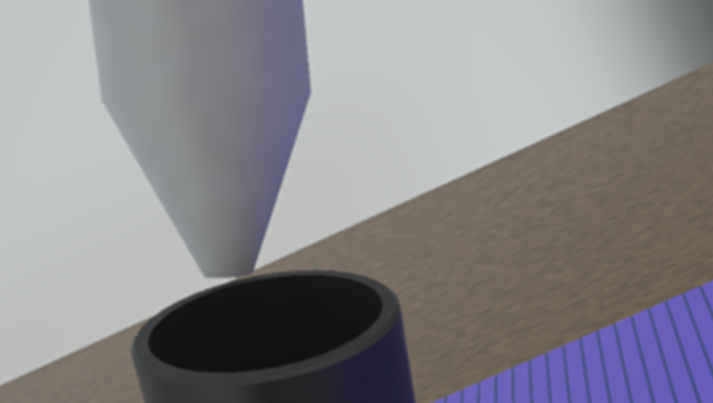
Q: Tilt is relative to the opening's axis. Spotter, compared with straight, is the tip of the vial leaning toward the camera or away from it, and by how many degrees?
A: Toward the camera, 11°
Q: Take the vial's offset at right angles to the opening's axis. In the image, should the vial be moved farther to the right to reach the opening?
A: Yes
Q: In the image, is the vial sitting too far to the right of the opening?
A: No
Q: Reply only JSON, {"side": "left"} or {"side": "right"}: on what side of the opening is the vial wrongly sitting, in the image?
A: {"side": "left"}
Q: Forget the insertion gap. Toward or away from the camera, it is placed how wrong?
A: Too far away from the camera
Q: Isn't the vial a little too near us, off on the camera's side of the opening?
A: No
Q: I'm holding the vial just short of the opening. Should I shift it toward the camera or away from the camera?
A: I should shift it toward the camera.
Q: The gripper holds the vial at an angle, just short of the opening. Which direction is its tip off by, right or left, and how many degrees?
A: Left, 6 degrees
